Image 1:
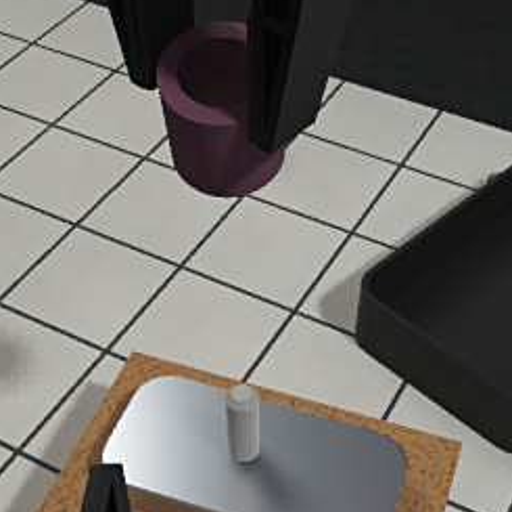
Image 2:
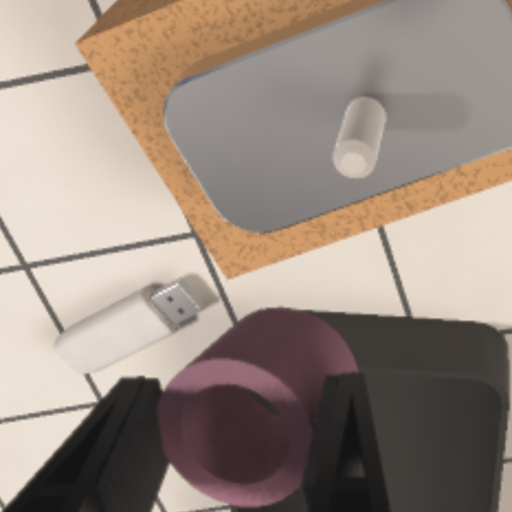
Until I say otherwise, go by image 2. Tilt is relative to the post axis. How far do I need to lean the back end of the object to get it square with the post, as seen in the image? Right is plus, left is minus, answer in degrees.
13°
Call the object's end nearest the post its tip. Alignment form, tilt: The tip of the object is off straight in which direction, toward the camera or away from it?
The tip is off straight by 10° away from the camera.
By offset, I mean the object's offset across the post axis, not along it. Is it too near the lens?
Yes
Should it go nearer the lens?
No
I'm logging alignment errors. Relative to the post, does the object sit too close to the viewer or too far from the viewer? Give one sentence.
It sits too close to the viewer.
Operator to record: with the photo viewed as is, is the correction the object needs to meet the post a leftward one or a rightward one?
Rightward
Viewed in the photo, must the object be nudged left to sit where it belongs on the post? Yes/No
No
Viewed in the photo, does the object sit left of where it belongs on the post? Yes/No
Yes
